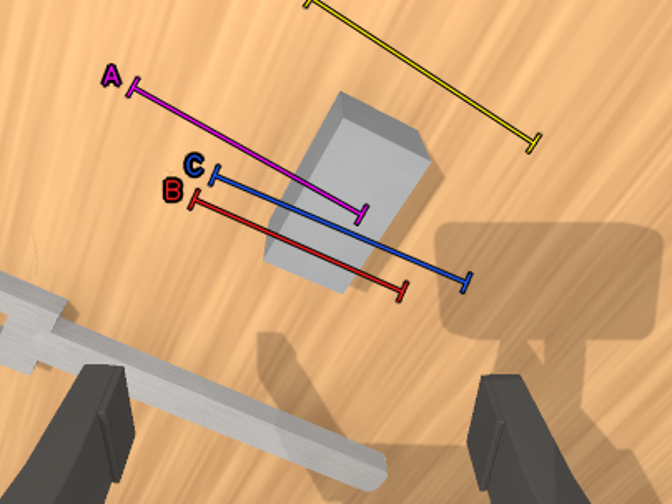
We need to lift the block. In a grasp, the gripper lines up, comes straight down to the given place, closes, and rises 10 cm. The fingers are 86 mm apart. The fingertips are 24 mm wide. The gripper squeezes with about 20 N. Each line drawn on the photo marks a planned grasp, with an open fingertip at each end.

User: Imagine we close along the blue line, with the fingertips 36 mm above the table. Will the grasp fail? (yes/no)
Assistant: yes
